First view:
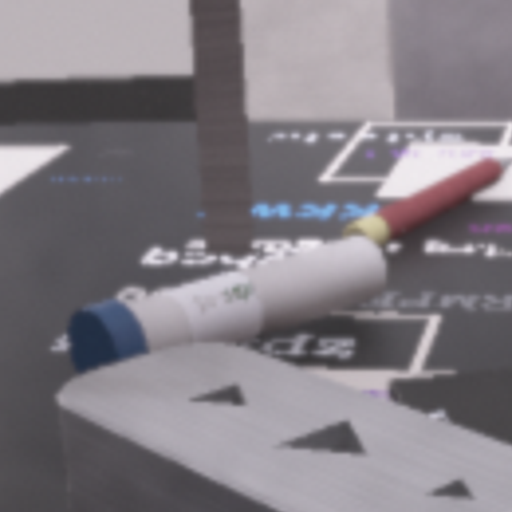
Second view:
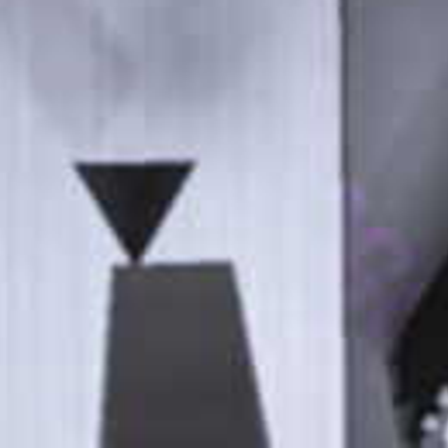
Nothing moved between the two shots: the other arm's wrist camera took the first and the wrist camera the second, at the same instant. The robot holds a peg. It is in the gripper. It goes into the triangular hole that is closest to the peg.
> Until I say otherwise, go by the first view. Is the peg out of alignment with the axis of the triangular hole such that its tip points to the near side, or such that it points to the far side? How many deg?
6 degrees to the near side

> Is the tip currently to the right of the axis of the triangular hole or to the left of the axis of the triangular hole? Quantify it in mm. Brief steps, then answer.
Tip at [236, 253], triangular hole at [224, 396]
Gap along the axis ≈ 22.9 mm
Pushed straight in, it lands at [244, 389]
Its miss has a component of 21.1 px right
Scale that way ≈ 6.21 px/mm
Offset = 21.1 / 6.21 = 3.4 mm
Final answer: 3.4 mm right

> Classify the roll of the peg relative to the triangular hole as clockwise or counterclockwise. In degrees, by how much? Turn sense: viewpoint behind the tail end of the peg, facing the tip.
0 degrees

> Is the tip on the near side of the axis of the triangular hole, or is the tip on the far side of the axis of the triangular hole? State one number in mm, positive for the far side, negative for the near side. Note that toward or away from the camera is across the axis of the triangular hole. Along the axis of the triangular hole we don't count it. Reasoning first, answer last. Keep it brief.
The first view: tip at [236, 253], triangular hole at [224, 396]
The second view: tip at [172, 297], triangular hole at [135, 198]
Let g be the gap along the axis, d the offset away from the first view's camera, and s the offset to the right in the first view
s ≈ 3.4 mm
In the first view it looks 22.2 mm out along the axis: 0.93 g + 0.36 d = 22.2
In the second view it looks 5.8 mm out along the axis: 0.29 g - 0.88 d + 0.38 s = 5.8
Solving: g = 22.9 mm, d = 2.4 mm
Final answer: 2.4
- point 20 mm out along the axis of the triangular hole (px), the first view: [215, 277]
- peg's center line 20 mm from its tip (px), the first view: [228, 126]
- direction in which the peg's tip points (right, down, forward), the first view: [0.05, 0.96, 0.29]
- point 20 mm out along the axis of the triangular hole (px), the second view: [116, 281]
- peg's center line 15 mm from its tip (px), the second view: [176, 362]
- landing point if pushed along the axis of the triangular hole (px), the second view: [185, 199]
